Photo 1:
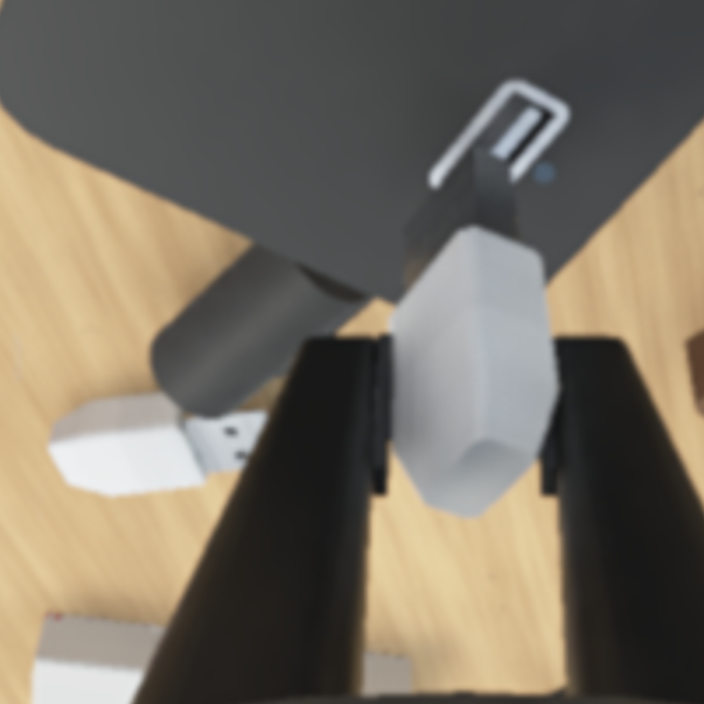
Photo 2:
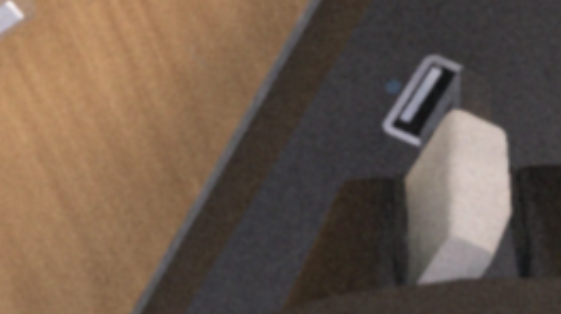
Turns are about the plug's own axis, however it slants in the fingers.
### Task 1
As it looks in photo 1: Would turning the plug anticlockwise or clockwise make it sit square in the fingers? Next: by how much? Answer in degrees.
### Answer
32° anticlockwise
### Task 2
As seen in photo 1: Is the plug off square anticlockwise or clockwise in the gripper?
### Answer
clockwise
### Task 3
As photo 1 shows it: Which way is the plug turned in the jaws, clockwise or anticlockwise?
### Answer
clockwise
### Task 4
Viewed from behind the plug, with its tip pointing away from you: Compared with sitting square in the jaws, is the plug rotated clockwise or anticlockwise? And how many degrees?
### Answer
32° clockwise
